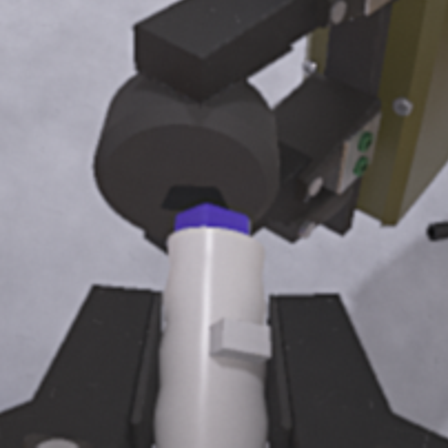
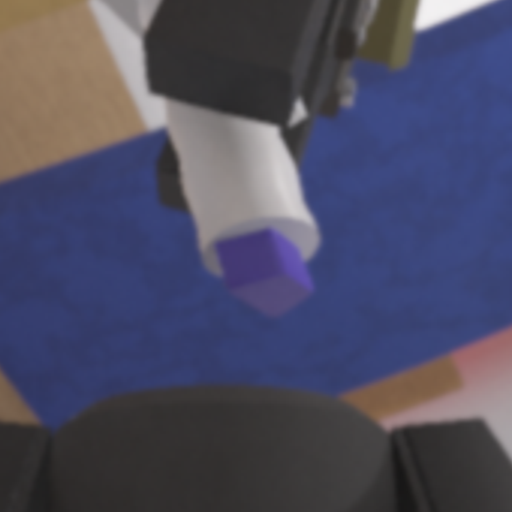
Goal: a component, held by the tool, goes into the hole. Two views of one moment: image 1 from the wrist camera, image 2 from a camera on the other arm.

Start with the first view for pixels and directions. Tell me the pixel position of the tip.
[218, 218]
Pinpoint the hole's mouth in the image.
[194, 198]
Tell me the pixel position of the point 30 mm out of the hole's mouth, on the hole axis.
[184, 338]
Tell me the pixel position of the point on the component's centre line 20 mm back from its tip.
[214, 338]
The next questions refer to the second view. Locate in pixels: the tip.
[276, 294]
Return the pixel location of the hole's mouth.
[195, 422]
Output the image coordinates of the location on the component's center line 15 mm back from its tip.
[238, 177]
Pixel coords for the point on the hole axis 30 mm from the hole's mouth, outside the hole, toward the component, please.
[199, 175]
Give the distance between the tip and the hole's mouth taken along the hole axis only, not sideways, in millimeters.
12.6
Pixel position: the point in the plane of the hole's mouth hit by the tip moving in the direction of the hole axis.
[280, 410]
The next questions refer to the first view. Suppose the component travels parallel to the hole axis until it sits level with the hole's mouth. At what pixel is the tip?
[219, 165]
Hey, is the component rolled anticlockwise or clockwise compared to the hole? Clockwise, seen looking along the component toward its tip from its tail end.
Clockwise
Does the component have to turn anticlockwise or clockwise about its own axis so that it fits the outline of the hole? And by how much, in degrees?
28 degrees anticlockwise
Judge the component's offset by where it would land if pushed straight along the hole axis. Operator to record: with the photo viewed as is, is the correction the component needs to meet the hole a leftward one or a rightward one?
Leftward
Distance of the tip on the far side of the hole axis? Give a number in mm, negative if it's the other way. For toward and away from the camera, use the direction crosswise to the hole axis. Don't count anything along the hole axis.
-8.2
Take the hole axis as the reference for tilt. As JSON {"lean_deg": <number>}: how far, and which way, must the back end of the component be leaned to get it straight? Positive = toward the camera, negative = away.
{"lean_deg": 14}
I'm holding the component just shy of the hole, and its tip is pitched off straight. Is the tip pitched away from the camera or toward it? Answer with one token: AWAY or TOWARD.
TOWARD
